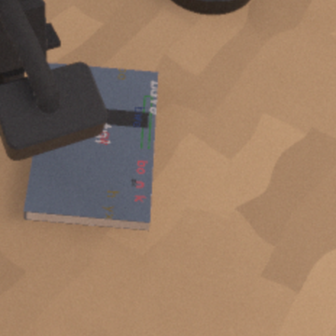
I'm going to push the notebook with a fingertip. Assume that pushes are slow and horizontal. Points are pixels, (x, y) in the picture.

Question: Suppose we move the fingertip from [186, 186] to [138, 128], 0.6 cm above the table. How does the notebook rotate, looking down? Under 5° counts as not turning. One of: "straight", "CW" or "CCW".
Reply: CCW
